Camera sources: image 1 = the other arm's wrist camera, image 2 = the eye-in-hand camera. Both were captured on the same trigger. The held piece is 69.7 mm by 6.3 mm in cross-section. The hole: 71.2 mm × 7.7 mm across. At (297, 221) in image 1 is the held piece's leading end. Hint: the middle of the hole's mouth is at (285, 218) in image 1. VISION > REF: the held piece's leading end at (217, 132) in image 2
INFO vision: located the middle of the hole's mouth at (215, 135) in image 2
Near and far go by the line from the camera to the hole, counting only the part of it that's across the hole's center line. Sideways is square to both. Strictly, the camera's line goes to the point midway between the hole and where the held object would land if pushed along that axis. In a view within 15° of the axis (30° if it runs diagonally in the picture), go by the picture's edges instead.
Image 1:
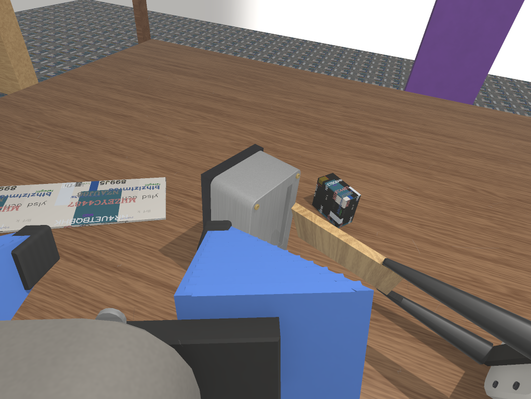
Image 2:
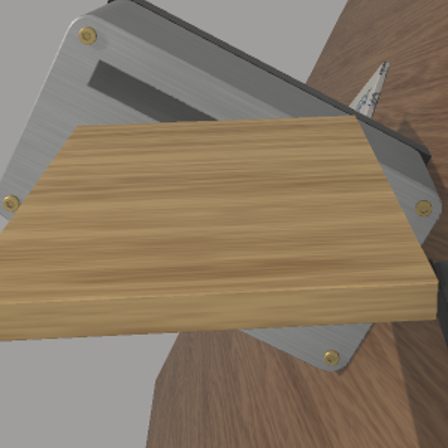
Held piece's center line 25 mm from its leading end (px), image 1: (321, 237)
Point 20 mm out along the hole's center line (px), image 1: (304, 229)
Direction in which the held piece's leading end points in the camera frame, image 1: [-0.79, -0.50, 0.37]
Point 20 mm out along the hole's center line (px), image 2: (206, 157)
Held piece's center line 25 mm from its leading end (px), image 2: (214, 164)
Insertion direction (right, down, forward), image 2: [0.02, -0.28, 0.96]
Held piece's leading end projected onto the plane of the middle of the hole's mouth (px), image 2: (222, 122)
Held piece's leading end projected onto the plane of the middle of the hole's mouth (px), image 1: (287, 215)

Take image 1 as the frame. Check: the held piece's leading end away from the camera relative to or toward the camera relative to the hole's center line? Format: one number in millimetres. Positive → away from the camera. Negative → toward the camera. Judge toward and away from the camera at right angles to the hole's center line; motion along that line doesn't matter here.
+2.7

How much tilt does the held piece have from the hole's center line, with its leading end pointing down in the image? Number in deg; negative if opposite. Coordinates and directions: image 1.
-2

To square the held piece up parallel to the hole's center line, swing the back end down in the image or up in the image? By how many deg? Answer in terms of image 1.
2° up

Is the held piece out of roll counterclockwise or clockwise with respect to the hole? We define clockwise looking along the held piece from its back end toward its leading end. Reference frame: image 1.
Counterclockwise

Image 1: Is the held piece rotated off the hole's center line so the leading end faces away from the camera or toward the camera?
Toward

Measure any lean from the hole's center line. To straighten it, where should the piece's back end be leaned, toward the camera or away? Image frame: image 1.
It should be leaned toward the camera.
